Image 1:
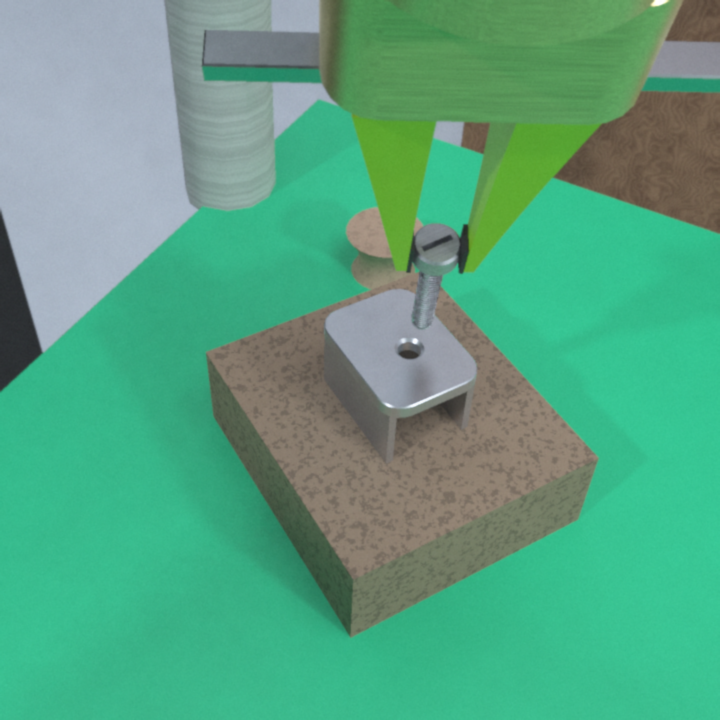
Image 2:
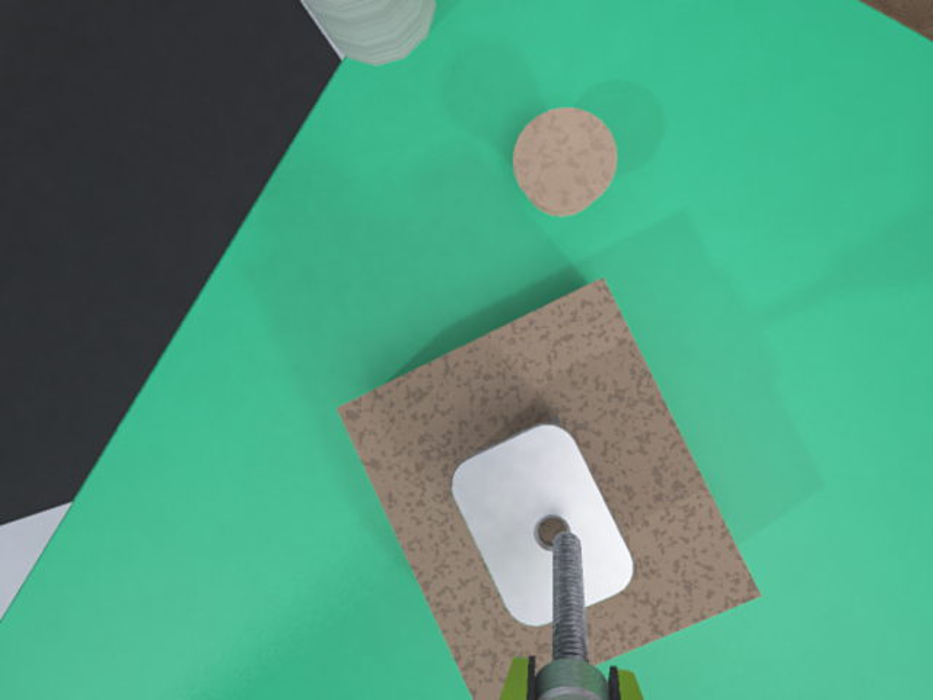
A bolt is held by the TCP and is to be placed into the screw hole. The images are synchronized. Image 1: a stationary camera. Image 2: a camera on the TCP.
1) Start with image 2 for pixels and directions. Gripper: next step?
Tilt the bolt's back end 3.1° to the right and 19.0° nearer to the camera, pivoting on its tip. Move the bolt 3.8 mm to the left and 0.9 mm further from the camera. Then guide it straight in.
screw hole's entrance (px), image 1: (409, 348)
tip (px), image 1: (421, 320)
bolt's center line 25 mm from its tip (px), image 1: (428, 287)
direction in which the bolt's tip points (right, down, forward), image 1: [-0.03, 0.40, 0.91]
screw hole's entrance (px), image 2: (552, 533)
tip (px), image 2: (566, 543)
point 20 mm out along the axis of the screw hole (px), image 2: (553, 555)
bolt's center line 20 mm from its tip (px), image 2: (568, 594)
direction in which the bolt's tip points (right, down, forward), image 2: [0.13, -0.33, 0.93]
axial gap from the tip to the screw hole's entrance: 13.1 mm
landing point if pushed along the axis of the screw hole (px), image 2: (565, 529)
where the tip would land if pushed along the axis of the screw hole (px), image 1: (419, 345)
